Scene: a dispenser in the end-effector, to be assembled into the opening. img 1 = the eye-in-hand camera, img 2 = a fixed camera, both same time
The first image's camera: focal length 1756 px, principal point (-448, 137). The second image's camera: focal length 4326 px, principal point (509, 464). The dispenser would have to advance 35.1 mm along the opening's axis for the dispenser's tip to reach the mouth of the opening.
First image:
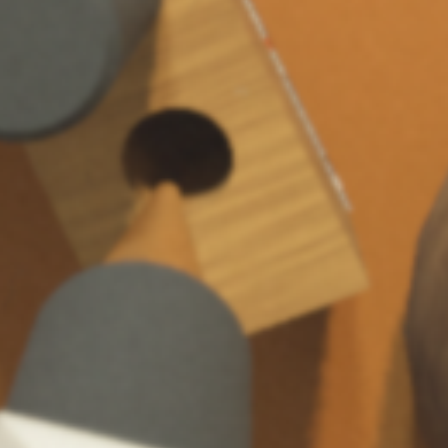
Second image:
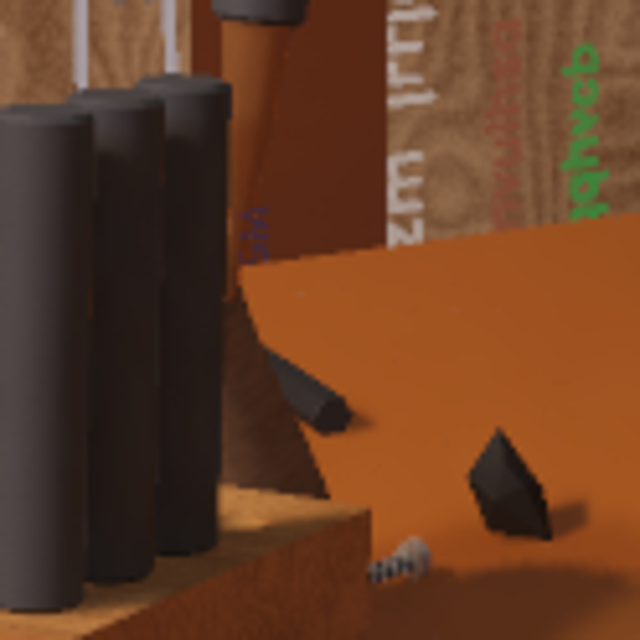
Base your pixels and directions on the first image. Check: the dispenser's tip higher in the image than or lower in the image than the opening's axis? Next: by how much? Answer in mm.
higher, 1.9 mm
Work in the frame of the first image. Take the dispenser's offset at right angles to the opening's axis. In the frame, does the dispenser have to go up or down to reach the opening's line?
It has to go down in the frame.
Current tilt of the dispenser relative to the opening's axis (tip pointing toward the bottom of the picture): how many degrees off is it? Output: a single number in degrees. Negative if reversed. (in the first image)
-6
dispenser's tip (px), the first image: (166, 195)
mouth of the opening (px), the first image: (177, 159)
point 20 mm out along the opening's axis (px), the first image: (169, 188)
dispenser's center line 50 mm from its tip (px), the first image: (132, 392)
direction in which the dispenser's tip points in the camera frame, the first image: [0.36, -0.23, 0.90]
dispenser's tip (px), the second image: (228, 300)
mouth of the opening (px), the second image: (232, 520)
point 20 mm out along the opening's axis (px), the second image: (236, 395)
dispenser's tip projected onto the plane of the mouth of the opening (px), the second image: (222, 521)
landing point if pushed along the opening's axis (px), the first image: (180, 142)
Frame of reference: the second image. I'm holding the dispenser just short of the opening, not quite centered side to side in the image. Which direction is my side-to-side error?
Leftward.
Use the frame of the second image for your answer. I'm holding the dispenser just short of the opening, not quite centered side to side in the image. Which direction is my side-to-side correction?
Rightward.
